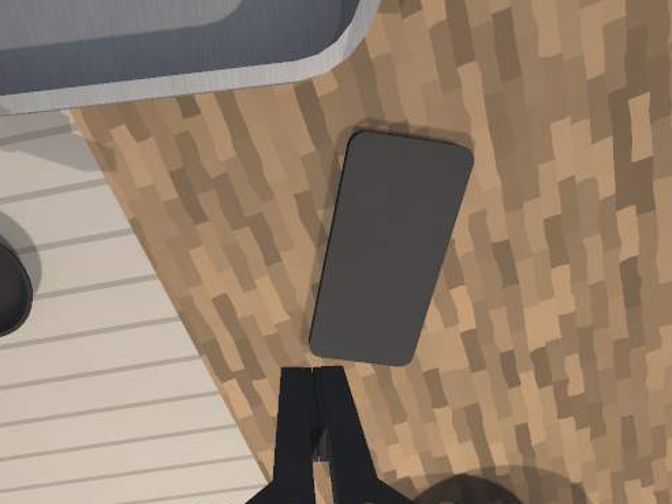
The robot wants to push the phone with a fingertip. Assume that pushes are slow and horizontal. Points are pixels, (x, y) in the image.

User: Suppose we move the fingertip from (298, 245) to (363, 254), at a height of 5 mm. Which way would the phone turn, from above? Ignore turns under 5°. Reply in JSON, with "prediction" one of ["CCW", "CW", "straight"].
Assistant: {"prediction": "straight"}

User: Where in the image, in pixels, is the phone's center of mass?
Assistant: (382, 259)

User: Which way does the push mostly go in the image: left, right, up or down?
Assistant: right
